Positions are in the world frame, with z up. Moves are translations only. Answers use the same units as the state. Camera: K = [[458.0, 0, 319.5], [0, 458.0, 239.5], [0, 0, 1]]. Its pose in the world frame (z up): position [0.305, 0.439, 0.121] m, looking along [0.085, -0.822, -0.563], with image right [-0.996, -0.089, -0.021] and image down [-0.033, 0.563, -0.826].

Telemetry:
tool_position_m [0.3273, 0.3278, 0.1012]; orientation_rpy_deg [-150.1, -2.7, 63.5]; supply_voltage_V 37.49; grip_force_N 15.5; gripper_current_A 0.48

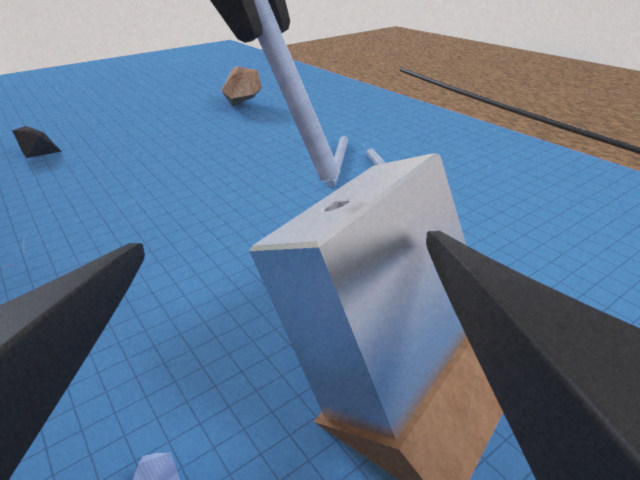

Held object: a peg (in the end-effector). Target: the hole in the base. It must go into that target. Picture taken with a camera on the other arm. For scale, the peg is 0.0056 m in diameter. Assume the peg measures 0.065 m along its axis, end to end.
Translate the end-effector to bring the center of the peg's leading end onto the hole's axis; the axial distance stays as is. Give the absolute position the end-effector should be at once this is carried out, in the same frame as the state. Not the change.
[0.3290, 0.3249, 0.0998]
